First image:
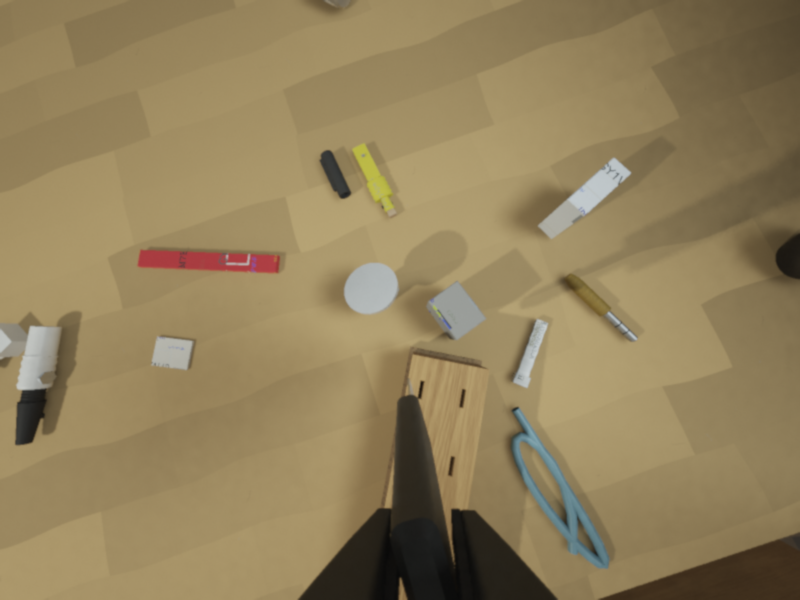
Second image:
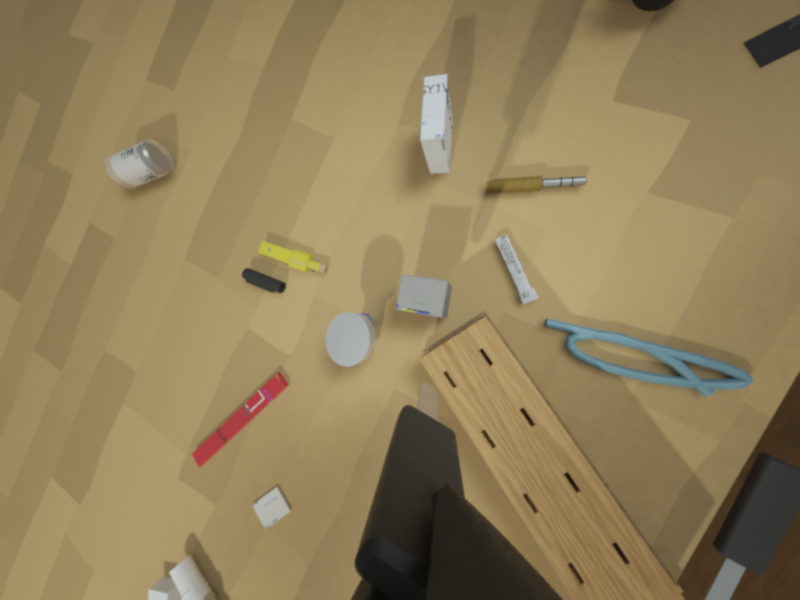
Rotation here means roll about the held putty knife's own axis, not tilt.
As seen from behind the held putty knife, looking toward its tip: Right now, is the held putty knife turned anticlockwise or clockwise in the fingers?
Anticlockwise

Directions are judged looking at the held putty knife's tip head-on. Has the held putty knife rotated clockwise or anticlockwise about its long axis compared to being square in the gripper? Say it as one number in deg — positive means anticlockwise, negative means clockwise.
-14
